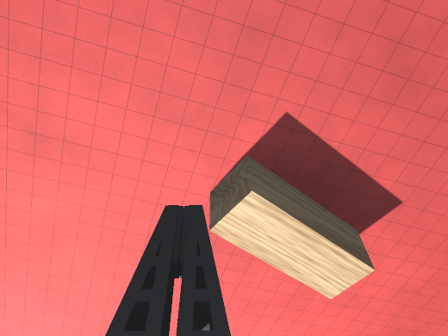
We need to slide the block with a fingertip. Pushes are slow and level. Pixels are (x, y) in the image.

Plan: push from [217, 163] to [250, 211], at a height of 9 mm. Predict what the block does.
It slides, and turns counterclockwise by about 10° (seen from above).
